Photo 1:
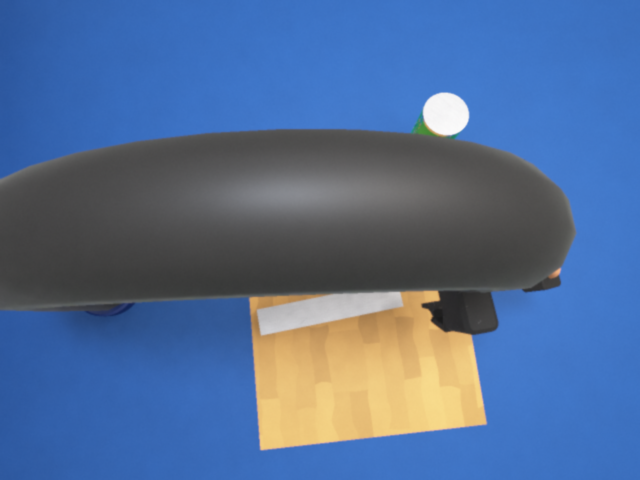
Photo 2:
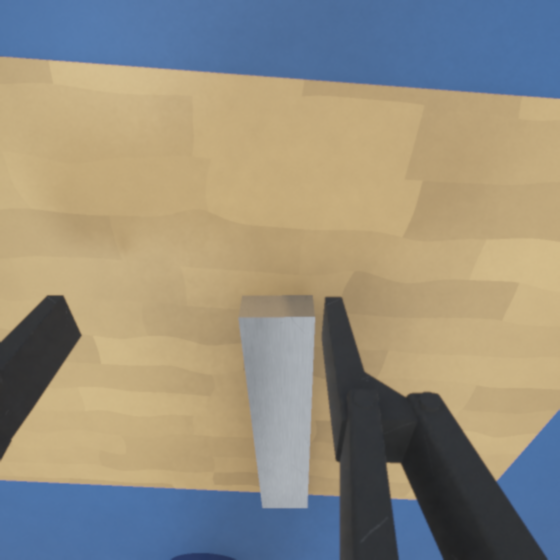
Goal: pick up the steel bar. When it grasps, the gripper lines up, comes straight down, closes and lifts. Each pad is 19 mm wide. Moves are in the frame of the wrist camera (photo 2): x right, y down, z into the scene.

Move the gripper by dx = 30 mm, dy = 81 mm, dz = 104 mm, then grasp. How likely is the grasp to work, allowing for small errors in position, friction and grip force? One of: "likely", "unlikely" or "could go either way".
likely

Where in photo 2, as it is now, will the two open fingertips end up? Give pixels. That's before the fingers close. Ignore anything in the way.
(214, 425) and (349, 427)

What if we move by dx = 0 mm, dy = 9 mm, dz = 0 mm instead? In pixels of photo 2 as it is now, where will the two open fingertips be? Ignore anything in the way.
(73, 342) and (322, 344)

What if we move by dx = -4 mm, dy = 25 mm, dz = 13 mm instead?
(83, 377) and (309, 379)

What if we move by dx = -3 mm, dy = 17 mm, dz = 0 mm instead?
(65, 366) and (315, 368)

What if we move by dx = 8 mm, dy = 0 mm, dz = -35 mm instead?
(22, 330) and (371, 333)

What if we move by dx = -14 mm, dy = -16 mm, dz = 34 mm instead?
(87, 273) and (282, 274)
